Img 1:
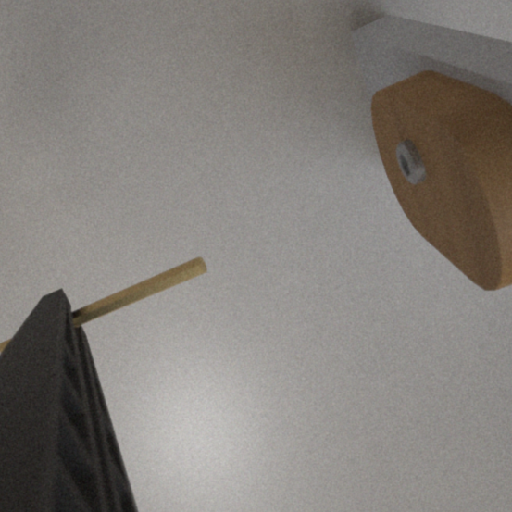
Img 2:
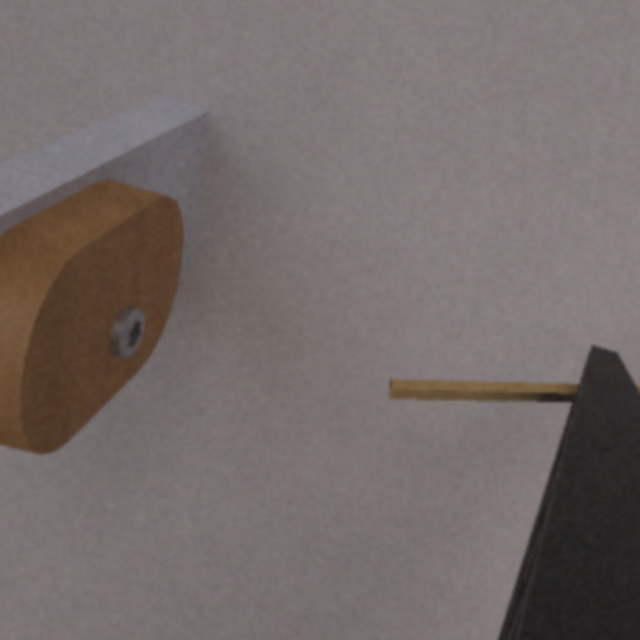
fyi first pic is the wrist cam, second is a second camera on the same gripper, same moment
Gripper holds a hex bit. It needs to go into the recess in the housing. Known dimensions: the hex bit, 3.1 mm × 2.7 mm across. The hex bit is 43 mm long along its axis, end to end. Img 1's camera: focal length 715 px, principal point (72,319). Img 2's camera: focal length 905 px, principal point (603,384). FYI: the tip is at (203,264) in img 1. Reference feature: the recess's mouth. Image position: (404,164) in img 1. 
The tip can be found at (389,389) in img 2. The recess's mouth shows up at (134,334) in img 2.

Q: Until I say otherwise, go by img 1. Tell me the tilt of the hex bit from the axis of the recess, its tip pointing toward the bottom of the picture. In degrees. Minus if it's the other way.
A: -1
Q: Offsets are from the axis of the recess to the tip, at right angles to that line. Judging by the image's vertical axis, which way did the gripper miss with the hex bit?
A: Down
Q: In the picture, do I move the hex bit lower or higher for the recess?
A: Move it higher in the picture.
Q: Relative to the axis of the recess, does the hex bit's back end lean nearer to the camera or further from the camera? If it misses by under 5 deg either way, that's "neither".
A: Further
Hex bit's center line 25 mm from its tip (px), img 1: (79,317)
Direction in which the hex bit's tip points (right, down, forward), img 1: [0.80, -0.34, -0.50]
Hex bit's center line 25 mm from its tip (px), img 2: (569,393)
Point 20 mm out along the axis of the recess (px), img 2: (289,375)
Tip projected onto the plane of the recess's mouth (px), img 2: (132,320)
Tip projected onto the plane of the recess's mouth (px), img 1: (411,181)
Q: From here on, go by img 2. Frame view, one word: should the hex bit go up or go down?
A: down
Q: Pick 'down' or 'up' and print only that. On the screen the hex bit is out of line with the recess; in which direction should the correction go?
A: down
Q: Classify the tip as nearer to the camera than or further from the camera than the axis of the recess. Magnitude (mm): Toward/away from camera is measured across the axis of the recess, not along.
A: Nearer, 2 mm
